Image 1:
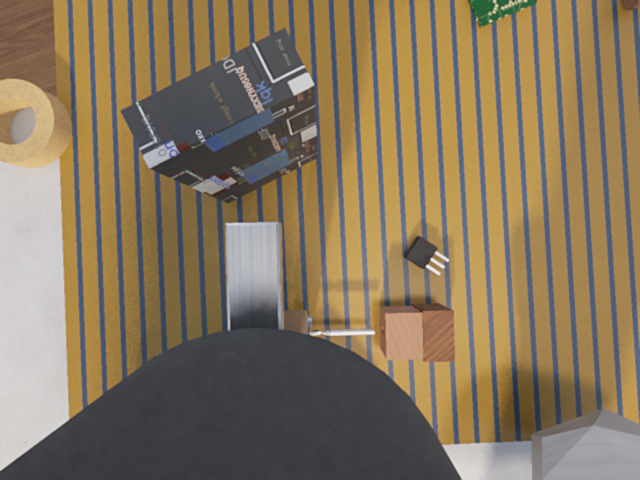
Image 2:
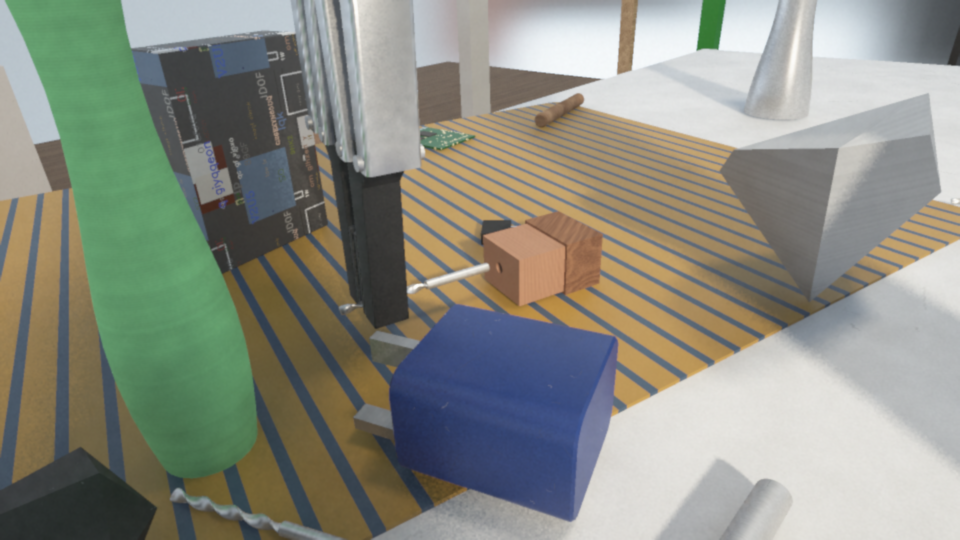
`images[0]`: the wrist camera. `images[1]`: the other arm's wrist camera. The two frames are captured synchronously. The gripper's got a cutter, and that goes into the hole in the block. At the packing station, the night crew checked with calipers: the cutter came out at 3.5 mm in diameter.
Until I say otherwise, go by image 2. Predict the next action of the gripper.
Shift the cutter 1.7 mm toward the bottom of the picture and 1.0 mm away from the viewer. Then slide it straight in.
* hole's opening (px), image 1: (382, 330)
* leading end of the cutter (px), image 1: (374, 331)
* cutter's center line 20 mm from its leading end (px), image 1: (341, 332)
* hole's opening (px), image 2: (499, 267)
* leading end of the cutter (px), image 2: (487, 266)
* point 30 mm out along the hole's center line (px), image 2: (431, 288)
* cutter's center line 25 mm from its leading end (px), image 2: (430, 284)
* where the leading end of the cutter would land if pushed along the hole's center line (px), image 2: (499, 263)
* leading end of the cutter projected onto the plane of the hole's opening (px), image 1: (383, 331)
